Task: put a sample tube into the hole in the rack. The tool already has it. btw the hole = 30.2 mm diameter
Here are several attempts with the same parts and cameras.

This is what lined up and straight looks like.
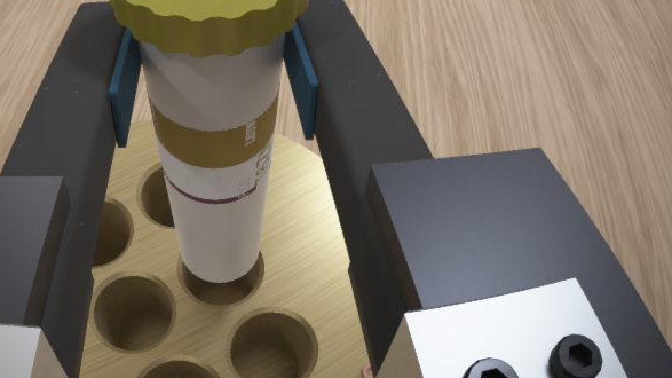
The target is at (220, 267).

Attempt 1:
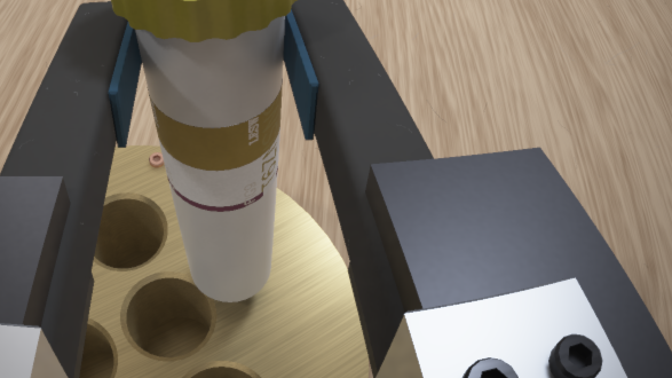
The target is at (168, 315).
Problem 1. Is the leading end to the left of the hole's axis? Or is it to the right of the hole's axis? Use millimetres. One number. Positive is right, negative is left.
24
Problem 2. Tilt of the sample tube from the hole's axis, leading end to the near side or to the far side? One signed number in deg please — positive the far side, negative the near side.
-3
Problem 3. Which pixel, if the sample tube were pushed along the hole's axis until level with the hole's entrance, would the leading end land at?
(230, 277)

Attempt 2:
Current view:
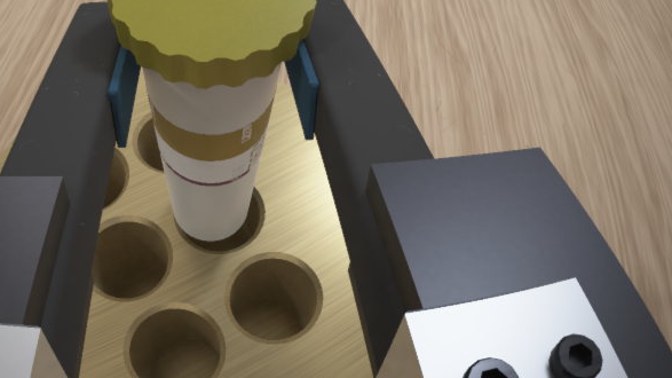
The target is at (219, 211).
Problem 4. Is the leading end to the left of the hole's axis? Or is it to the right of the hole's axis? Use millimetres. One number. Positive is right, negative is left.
-3
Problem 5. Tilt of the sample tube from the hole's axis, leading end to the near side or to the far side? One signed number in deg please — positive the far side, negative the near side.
10
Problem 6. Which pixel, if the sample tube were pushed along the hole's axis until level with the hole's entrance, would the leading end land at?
(210, 208)

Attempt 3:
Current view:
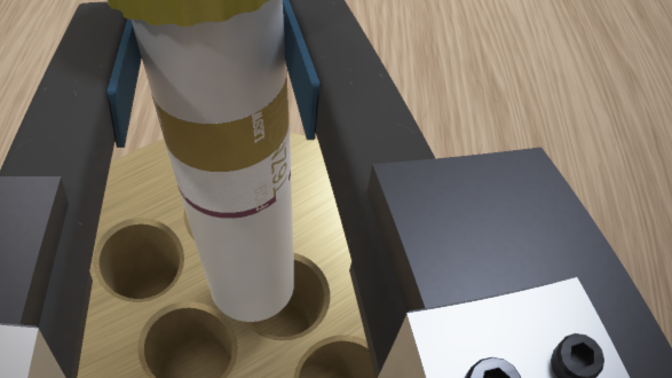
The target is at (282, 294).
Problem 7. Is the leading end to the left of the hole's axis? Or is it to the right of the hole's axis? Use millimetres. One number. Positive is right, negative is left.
-11
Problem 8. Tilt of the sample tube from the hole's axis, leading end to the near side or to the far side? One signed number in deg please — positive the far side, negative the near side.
-7
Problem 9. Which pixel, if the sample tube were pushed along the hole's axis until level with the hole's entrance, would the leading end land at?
(250, 295)

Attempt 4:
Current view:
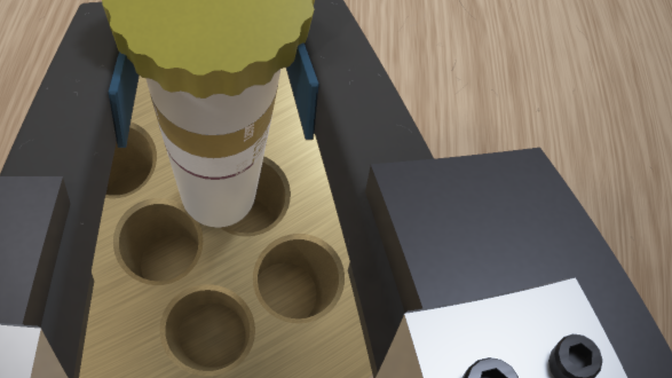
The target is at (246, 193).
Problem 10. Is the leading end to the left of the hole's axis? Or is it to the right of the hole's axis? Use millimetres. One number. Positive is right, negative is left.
-11
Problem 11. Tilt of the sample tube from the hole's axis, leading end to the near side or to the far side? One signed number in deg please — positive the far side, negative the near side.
2
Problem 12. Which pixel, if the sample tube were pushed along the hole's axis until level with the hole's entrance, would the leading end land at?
(218, 196)

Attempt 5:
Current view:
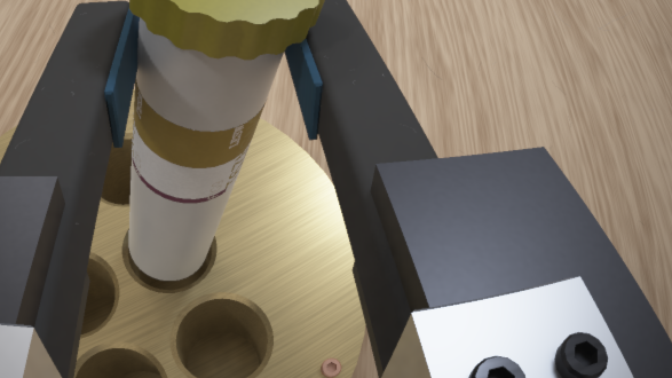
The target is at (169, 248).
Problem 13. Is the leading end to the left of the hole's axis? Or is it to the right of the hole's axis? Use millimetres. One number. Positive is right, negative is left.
0
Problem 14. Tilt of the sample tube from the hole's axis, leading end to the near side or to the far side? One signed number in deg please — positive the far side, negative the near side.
3
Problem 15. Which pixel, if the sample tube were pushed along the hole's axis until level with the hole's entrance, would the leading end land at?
(169, 248)

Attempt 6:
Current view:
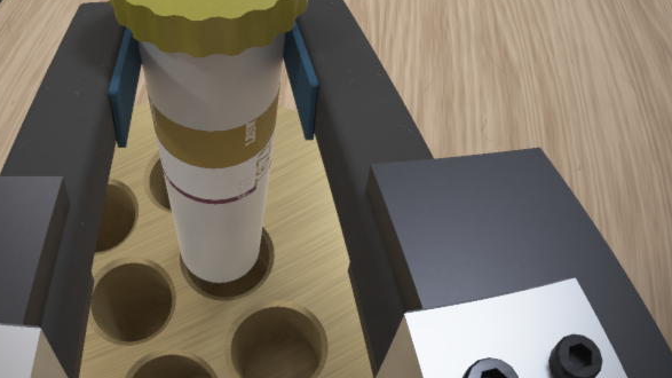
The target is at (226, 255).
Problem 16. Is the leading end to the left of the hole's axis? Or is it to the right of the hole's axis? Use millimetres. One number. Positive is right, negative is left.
-1
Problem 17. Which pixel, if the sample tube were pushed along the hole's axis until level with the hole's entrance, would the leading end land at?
(221, 251)

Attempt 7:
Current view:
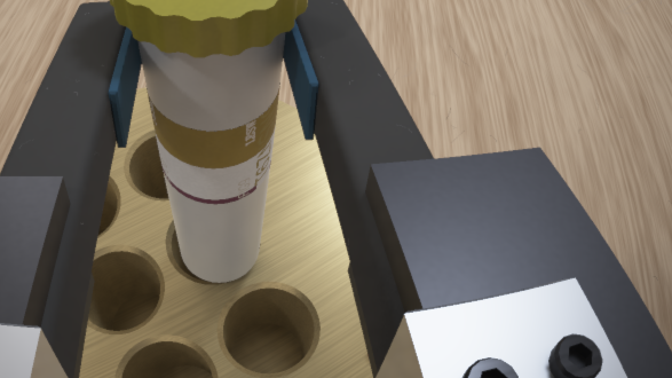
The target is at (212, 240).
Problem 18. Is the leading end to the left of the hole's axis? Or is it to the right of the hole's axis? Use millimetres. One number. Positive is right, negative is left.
2
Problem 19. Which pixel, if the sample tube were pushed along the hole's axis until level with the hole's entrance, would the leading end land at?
(220, 248)
